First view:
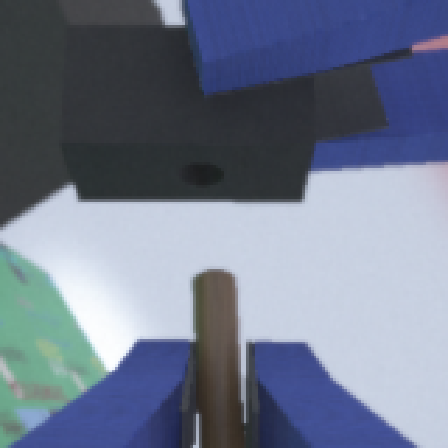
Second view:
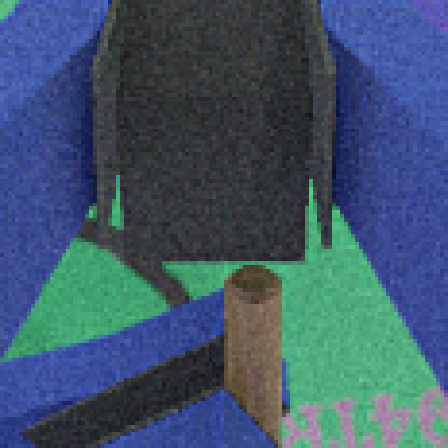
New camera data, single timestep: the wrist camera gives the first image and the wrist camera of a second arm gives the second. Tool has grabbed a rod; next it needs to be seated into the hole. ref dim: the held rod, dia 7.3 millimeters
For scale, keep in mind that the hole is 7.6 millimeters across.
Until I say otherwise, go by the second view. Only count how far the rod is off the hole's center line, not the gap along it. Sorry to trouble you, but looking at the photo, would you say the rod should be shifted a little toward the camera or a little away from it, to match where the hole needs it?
away
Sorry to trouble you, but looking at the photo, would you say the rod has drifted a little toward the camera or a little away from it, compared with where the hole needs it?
toward
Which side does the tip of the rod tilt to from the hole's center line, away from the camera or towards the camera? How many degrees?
away, 2°
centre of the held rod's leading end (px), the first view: (214, 275)
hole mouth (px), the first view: (201, 174)
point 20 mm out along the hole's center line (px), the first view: (200, 289)
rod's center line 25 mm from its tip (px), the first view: (220, 425)
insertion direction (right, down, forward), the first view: [0.01, -0.96, 0.28]
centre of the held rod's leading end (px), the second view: (253, 278)
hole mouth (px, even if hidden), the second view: (214, 165)
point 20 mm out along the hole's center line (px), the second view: (214, 293)
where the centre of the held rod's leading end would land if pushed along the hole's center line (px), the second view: (255, 176)
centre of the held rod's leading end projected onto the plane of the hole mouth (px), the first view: (214, 189)
